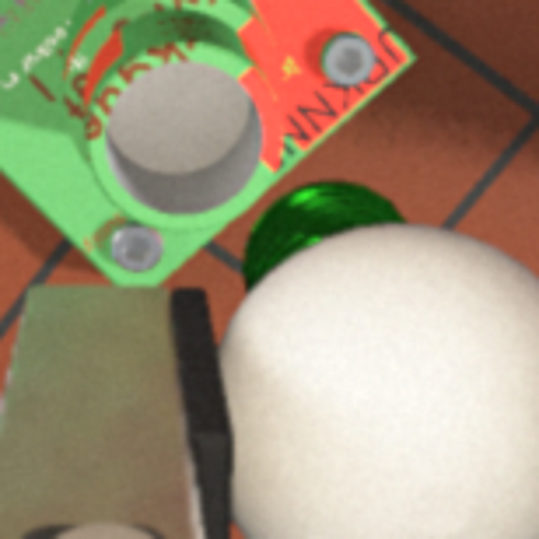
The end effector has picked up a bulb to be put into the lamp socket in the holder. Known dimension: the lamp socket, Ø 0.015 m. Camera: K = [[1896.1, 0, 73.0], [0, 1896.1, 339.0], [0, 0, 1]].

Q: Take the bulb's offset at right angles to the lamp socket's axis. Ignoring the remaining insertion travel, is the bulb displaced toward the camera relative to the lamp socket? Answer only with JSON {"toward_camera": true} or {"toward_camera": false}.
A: {"toward_camera": false}
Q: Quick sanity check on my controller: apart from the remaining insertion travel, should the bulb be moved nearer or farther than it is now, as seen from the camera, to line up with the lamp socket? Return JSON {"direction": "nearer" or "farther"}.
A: {"direction": "nearer"}
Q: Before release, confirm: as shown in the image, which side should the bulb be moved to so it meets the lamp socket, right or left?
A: Left
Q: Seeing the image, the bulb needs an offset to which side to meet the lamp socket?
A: The left
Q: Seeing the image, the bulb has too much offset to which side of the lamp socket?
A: The right
